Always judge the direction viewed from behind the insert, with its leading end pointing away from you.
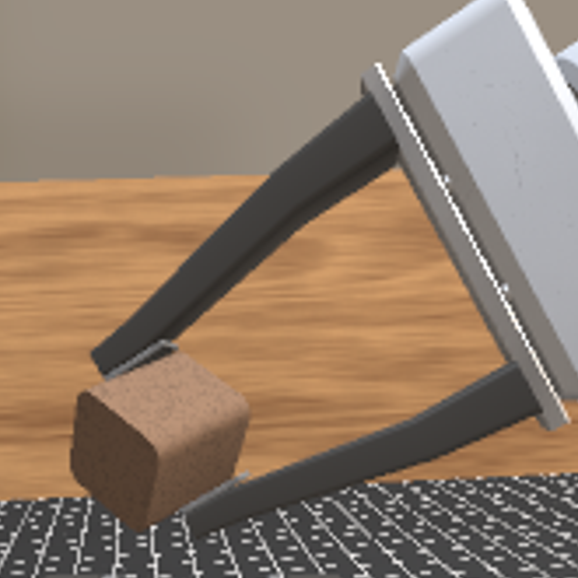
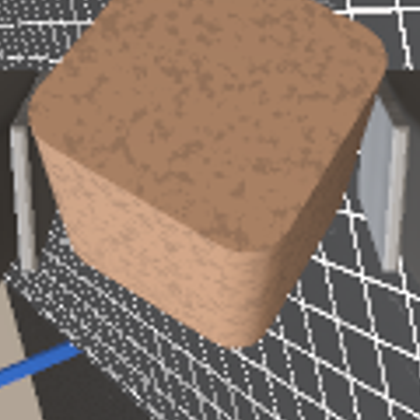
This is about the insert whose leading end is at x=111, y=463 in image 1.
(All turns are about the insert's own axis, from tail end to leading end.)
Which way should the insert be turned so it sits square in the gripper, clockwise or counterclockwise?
Counterclockwise

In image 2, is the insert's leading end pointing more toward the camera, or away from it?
Away

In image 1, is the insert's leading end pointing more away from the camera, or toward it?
Toward

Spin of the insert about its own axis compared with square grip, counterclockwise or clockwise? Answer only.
Clockwise
